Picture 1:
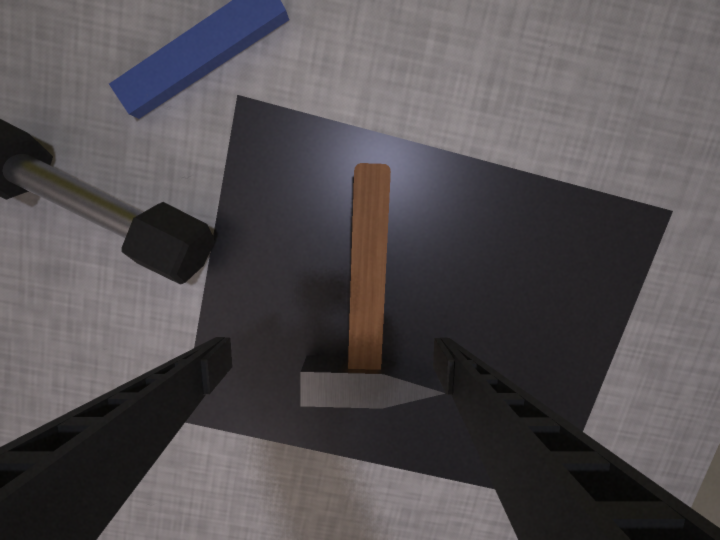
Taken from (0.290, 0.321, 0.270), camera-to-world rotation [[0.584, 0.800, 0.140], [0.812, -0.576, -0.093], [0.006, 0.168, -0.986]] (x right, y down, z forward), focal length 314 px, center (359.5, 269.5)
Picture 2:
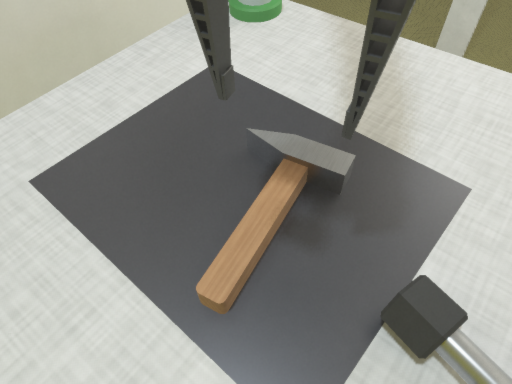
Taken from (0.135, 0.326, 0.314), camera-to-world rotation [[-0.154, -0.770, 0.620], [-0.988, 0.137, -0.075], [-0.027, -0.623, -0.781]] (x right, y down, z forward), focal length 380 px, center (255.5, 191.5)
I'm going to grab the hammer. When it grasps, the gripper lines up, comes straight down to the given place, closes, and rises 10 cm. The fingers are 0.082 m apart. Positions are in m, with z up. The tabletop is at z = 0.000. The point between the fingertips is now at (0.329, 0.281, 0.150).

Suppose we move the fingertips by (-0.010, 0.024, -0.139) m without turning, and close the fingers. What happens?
It swings in the fingers, since they grip too far from its center of mass.

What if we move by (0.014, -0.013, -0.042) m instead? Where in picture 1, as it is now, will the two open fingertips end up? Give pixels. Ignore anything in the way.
(260, 352) and (410, 352)

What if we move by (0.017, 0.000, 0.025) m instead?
(235, 424) and (479, 424)
